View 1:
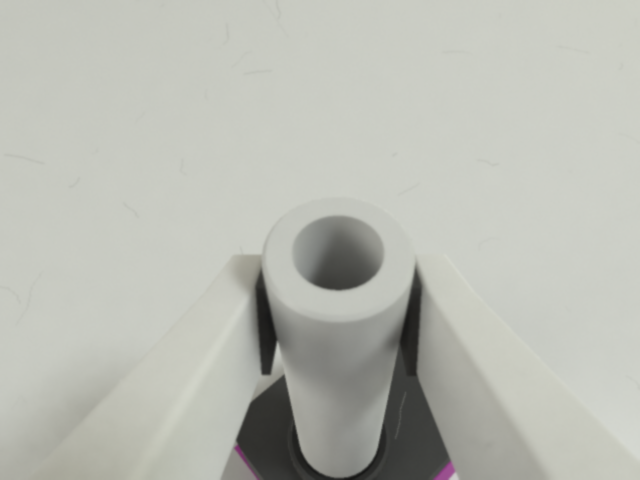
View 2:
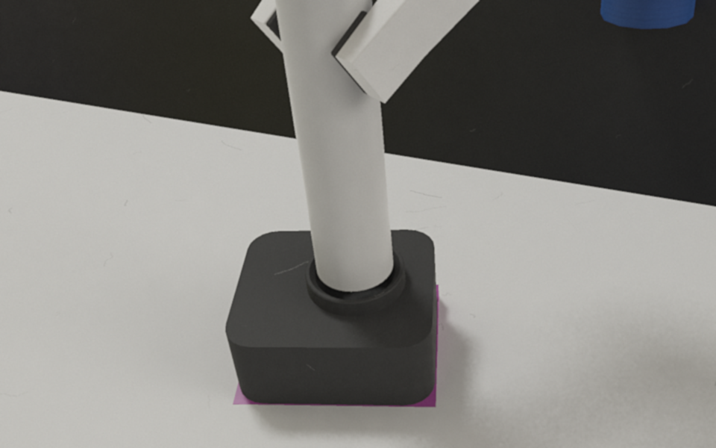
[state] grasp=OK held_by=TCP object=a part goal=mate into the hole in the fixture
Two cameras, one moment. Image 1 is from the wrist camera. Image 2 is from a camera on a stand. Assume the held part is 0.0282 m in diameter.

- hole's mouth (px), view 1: (338, 435)
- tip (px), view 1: (338, 435)
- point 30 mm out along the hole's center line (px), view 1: (338, 406)
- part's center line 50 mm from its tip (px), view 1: (338, 380)
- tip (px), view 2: (354, 265)
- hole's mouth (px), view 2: (354, 268)
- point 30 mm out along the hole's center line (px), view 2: (346, 203)
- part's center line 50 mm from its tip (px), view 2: (341, 151)
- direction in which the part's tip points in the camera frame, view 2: [0.09, 0.78, 0.62]
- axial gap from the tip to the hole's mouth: 1.4 mm
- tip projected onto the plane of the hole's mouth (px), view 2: (355, 267)
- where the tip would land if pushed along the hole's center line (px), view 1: (338, 436)
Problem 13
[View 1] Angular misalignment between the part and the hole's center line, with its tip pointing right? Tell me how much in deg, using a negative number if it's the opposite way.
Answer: 0.0
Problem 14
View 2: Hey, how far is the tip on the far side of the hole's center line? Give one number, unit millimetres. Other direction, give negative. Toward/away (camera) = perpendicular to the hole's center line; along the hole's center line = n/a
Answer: 0.1
